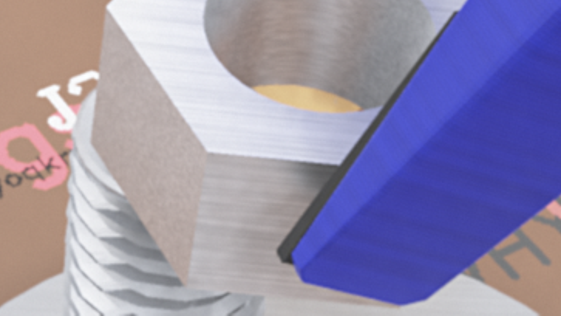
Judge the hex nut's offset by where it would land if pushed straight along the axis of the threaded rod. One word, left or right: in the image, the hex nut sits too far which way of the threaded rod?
right
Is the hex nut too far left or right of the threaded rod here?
right
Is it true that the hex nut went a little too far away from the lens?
No
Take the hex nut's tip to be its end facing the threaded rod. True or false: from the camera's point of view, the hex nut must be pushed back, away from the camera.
True
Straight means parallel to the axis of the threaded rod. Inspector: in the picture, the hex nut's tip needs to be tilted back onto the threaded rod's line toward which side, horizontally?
Right
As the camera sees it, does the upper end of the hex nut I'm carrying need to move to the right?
No
